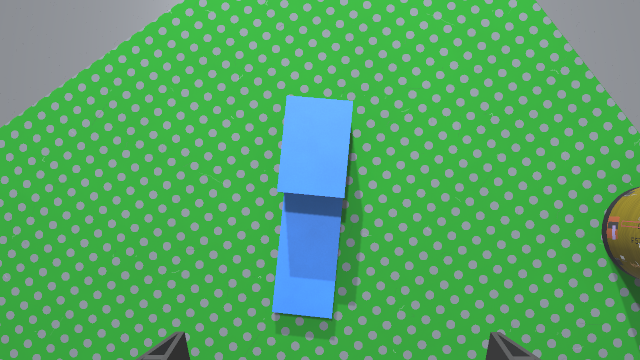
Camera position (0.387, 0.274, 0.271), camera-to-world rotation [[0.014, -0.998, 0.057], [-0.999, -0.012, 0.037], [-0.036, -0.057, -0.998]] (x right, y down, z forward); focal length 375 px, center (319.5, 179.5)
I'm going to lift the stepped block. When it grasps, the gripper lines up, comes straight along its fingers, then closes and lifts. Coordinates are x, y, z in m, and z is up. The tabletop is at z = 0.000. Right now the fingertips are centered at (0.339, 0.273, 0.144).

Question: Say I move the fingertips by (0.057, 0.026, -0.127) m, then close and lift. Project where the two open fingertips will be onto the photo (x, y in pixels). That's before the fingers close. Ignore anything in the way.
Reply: (224, 188) and (369, 186)

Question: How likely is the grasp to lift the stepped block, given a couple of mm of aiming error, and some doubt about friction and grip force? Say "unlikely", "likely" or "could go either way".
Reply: likely
